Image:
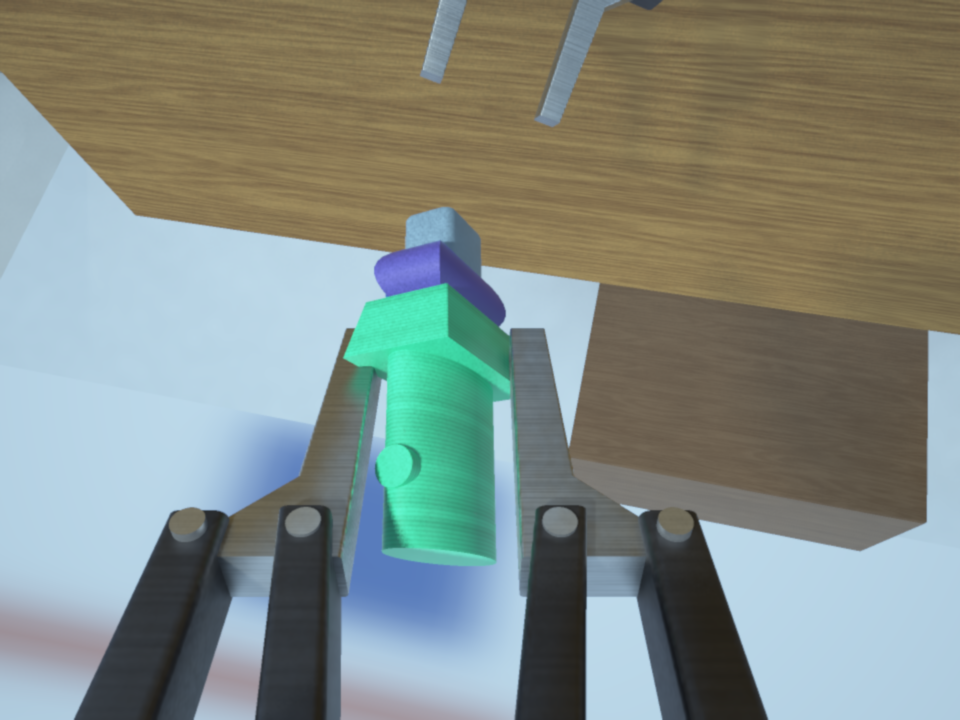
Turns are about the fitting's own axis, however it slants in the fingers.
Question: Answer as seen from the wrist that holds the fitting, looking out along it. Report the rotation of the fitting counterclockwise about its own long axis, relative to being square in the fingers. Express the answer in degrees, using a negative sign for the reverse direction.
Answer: 26
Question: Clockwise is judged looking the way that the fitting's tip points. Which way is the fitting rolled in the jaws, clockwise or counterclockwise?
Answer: Counterclockwise
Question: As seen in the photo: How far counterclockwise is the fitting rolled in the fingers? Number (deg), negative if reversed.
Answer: 26
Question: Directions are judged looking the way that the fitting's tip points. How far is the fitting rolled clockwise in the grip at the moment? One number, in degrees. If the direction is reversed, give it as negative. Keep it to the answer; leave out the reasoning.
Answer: -26
